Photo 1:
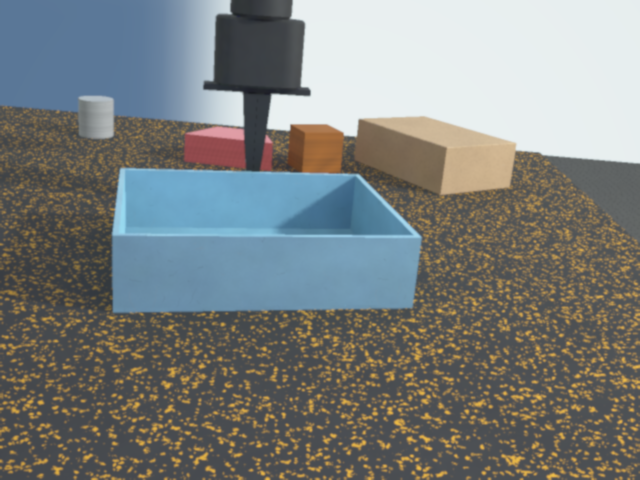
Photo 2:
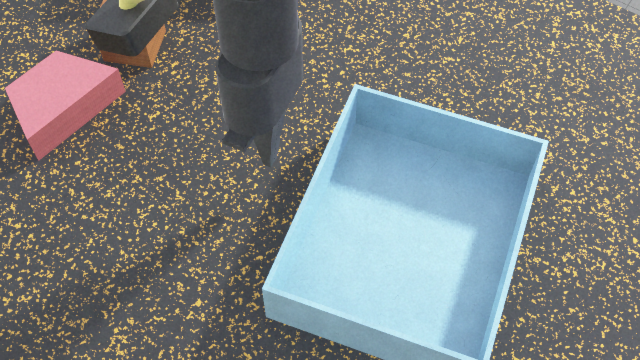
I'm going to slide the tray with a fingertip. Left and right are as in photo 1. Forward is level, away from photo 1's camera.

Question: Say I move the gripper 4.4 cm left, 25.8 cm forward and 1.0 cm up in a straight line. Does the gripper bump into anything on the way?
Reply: No.
